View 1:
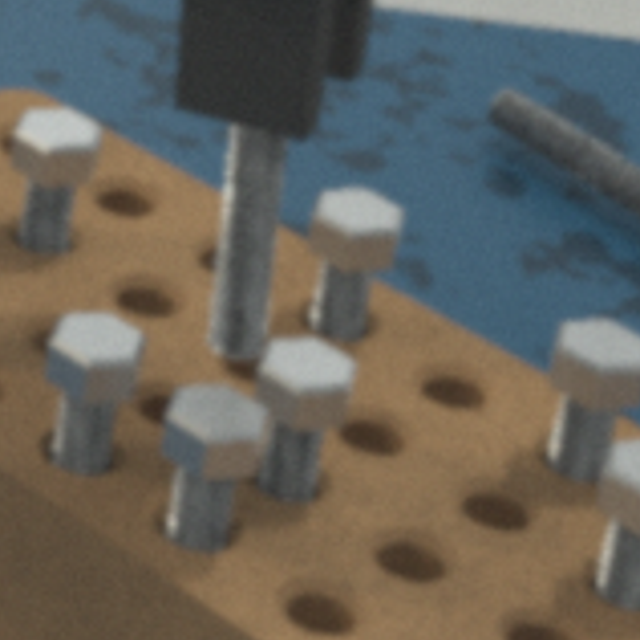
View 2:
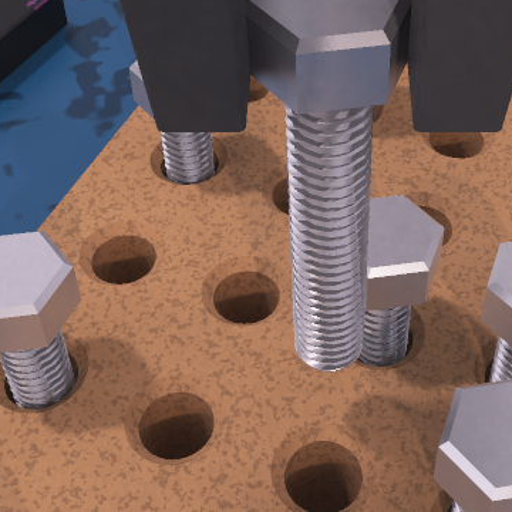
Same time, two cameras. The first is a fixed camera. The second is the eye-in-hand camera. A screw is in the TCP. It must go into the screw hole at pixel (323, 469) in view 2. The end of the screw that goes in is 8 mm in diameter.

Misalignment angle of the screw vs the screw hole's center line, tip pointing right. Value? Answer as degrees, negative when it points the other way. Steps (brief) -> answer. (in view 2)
Tip at (329, 343)
30 mm back along its center line: (329, 161)
If it were straight, that would be at (334, 150)
The difference has a component of 4.8 px left
At about 10.74 px/mm, that's 4.8 / 10.74 = 0.4 mm
Its top leans asin(0.4 / 30) = 1° that way, so its tip points right
So: 1
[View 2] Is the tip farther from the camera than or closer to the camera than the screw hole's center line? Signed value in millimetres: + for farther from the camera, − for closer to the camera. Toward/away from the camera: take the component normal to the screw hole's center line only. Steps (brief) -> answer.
View 2: tip at (329, 343), screw hole at (323, 469)
View 1: tip at (236, 346), screw hole at (171, 404)
Let g be the gap along the axis, d the offset away from view 2's camera, and s the offset to the right in view 2
s ≈ 0.3 mm
In view 2 it looks 13.6 mm out along the axis: 0.48 g + 0.88 d = 13.6
In view 1 it looks 9.8 mm out along the axis: 0.83 g - 0.16 d - 0.54 s = 9.8
Solving: g = 13.6 mm, d = 8.1 mm
So: 8.1
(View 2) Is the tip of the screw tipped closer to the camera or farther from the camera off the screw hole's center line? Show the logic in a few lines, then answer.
Tip at (329, 343)
30 mm back along its center line: (329, 161)
If it were straight, that would be at (334, 150)
The difference has a component of 11.0 px closer to the camera
At about 7.33 px/mm, that's 11.0 / 7.33 = 1.5 mm
Its top leans asin(1.5 / 30) = 3° that way, so its tip points farther from the camera
So: Farther
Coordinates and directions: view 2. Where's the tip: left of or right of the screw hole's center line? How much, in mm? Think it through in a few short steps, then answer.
Tip at (329, 343), screw hole at (323, 469)
Gap along the axis ≈ 13.6 mm
Pushed straight in, it lands at (327, 409)
Its miss has a component of 2.4 px right
Scale that way ≈ 8.29 px/mm
Offset = 2.4 / 8.29 = 0.3 mm
So: 0.3 mm right
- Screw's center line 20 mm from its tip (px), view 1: (249, 225)
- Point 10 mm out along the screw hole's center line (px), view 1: (180, 347)
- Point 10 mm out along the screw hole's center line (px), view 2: (324, 423)
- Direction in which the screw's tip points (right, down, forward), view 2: [0.00, 0.72, 0.69]
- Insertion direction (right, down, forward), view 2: [-0.02, 0.76, 0.65]
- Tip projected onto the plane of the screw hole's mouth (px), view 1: (223, 424)
